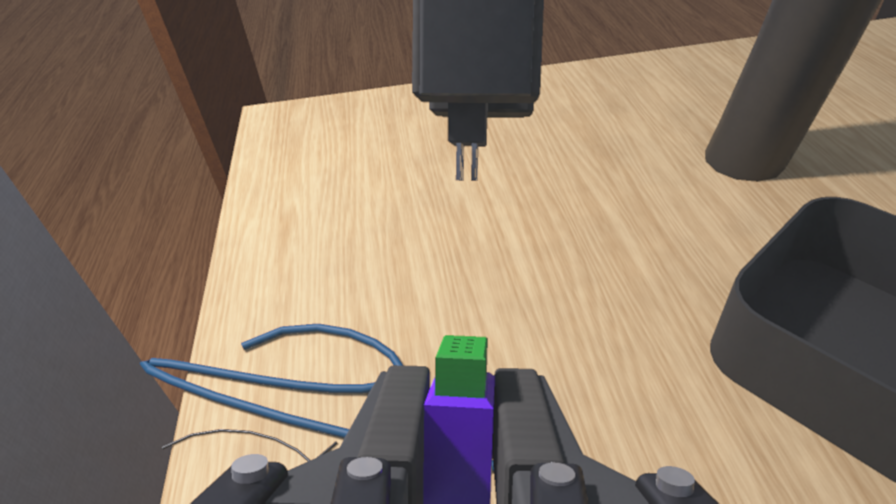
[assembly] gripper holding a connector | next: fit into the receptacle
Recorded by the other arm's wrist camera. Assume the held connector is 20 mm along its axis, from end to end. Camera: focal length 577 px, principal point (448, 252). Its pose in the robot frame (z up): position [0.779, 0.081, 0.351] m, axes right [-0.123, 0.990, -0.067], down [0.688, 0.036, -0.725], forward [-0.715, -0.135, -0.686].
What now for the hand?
It's lined up and straight, so push it straight in.

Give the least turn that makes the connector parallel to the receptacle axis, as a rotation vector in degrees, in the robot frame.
[0, 0, 0]

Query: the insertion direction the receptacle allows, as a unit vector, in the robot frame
[0.60, 0.00, -0.80]

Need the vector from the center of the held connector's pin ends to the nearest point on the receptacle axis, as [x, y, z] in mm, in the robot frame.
[0.0, 0.0, 0.0]

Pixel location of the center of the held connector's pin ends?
(467, 180)

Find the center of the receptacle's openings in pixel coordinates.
(463, 345)

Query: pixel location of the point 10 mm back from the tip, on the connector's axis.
(468, 122)

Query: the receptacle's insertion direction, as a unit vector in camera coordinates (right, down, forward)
[-0.02, 0.99, 0.12]

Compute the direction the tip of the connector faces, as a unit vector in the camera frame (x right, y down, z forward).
[-0.02, 0.99, 0.12]

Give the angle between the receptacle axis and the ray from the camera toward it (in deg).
74°

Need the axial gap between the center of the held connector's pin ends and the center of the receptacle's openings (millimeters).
29.3 mm

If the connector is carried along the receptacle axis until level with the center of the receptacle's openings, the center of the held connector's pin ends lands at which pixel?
(463, 345)

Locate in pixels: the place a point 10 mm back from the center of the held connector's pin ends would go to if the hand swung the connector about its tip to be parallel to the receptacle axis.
(468, 122)

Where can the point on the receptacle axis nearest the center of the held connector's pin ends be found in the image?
(467, 180)
